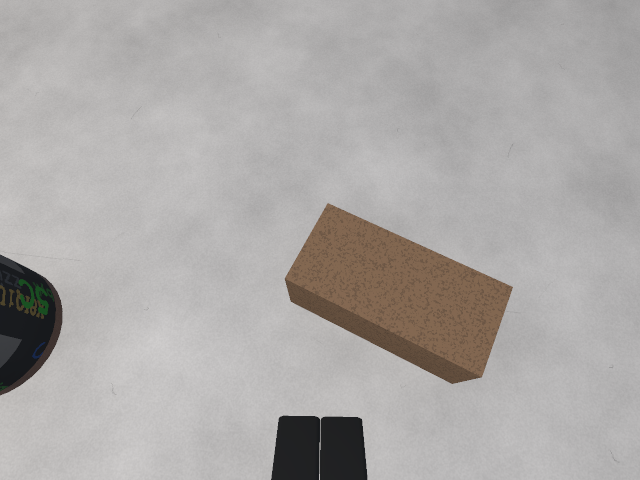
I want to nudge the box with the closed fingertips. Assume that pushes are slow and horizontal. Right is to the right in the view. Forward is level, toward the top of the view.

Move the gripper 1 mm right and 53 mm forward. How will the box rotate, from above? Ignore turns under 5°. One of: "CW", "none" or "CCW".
CW
